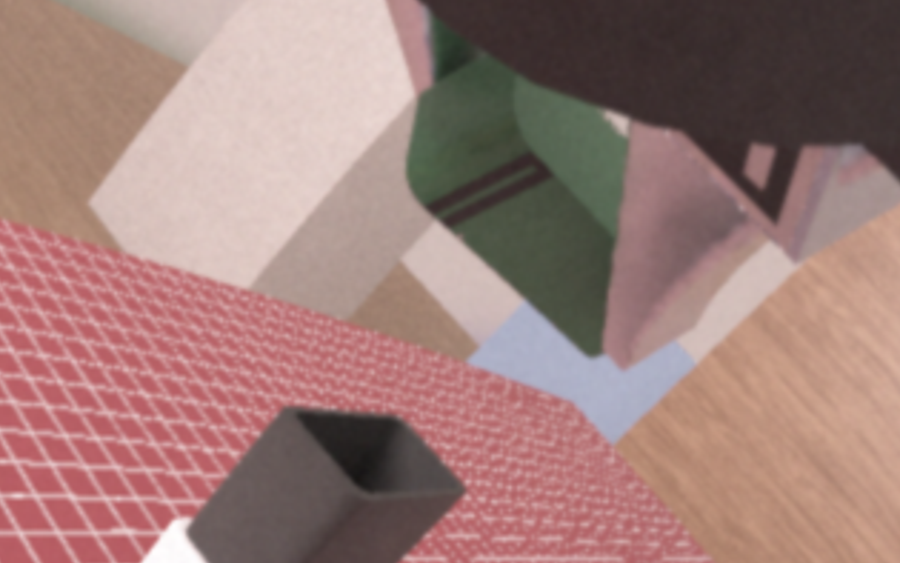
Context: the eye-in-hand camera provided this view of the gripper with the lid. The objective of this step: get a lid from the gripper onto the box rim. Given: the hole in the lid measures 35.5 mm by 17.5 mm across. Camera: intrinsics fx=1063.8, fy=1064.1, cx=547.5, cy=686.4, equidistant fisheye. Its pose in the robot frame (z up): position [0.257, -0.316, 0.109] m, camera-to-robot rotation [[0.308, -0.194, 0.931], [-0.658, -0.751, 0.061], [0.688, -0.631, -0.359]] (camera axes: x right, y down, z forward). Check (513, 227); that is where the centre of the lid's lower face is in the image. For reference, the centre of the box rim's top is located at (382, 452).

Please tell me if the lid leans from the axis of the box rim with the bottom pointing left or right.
Left
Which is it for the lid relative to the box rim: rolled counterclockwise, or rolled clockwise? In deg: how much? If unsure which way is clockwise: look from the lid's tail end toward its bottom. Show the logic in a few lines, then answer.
Across its bottom, its midline runs from (409, 129) to (600, 312)
Matched to the box rim, that would run from (419, 215) to (587, 238)
So it's rolled about 35° clockwise
So: Clockwise, 35°
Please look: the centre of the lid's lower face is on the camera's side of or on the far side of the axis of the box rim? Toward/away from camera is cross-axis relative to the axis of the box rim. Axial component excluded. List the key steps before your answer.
Bottom at (513, 227), box rim at (382, 452)
Gap along the axis ≈ 33.0 mm
Pushed straight on, it lands at (336, 421)
Its miss has a component of 7.5 px towards the camera
Scale that way ≈ 2.48 px/mm
Offset = 7.5 / 2.48 = 3.0 mm
So: Camera's side
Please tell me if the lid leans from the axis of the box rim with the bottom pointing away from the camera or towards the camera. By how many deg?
Away, 23°
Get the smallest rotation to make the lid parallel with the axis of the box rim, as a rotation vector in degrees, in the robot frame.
[-27, 14, 0]
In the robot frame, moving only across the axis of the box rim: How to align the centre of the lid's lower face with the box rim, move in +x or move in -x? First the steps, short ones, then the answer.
Move right ≈ 7.2 mm, along [0.37, -0.93, 0.00]
Move away from the camera ≈ 3.0 mm, along [0.93, 0.37, 0.00]
x: 7.2 × 0.37 + 3.0 × 0.93 = 5.5 mm
So: +x
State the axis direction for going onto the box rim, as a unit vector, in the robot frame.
[0.00, 0.00, -1.00]
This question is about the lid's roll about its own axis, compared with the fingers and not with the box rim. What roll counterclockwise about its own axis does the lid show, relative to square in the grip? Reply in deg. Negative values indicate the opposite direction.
-31
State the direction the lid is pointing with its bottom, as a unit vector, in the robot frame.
[0.23, 0.44, -0.87]
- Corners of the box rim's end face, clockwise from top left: (275, 404), (401, 414), (471, 492), (359, 501)
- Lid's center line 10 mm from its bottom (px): (584, 194)
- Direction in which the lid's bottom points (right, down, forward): [-0.82, 0.17, 0.55]
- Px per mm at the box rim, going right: 7.6
